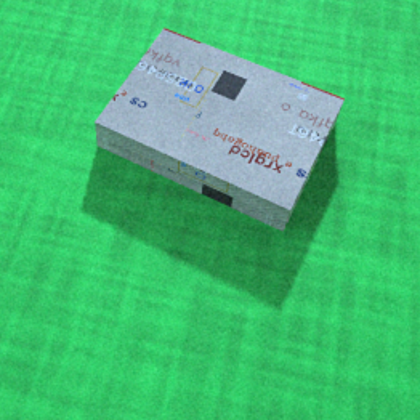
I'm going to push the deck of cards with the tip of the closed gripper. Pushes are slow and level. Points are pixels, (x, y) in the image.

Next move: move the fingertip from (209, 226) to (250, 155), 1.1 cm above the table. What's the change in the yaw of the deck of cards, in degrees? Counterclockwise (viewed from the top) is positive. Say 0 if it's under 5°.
20
